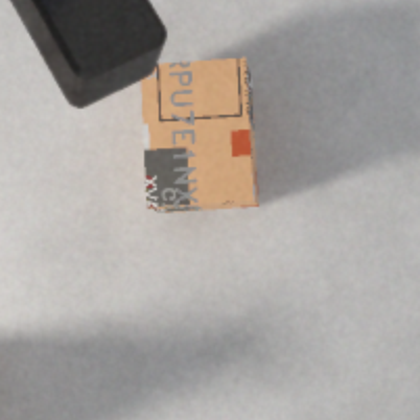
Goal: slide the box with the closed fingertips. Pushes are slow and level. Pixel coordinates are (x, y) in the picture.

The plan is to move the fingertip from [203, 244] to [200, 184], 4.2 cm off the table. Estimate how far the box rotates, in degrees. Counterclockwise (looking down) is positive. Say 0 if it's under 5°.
0
